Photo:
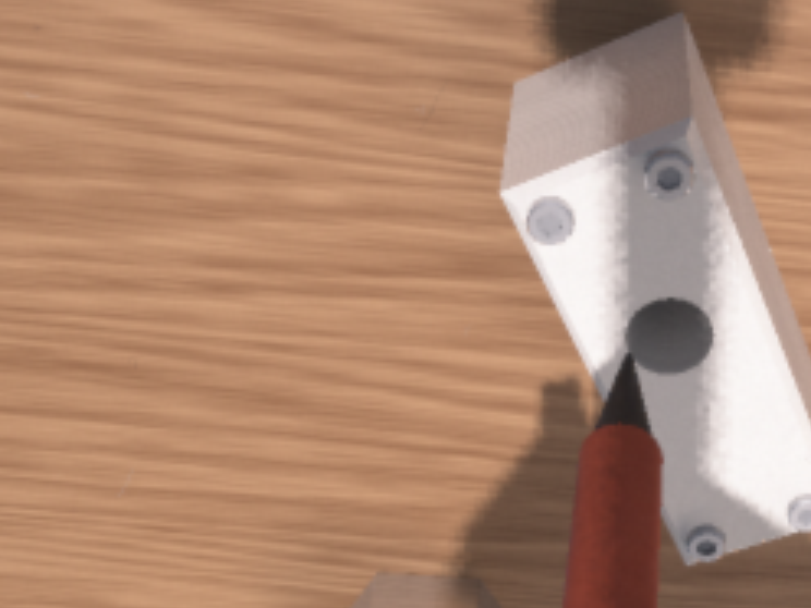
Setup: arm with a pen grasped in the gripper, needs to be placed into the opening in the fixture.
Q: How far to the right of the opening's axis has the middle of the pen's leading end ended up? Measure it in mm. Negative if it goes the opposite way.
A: -6.0
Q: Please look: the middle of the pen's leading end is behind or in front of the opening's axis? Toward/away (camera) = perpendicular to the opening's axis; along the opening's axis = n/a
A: in front
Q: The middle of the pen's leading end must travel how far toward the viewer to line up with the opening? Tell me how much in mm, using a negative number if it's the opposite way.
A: -5.7
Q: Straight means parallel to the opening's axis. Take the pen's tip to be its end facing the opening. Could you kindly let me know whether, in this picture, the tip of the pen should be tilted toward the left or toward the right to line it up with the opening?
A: The tip should be tilted toward the left.
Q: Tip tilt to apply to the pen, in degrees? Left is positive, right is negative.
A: +3°
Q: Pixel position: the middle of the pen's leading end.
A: (628, 355)
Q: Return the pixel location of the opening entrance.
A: (669, 337)
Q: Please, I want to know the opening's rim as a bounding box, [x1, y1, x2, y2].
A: [625, 298, 713, 374]
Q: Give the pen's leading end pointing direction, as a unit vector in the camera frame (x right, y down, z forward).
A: [0.06, -0.70, 0.72]
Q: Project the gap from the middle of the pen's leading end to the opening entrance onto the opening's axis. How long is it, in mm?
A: 13.5 mm
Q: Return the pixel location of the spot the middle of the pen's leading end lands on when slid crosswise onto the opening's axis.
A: (671, 388)
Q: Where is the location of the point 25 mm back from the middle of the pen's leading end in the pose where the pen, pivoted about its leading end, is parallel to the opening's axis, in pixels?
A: (629, 464)
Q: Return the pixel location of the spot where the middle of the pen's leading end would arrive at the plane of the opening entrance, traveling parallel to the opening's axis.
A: (628, 305)
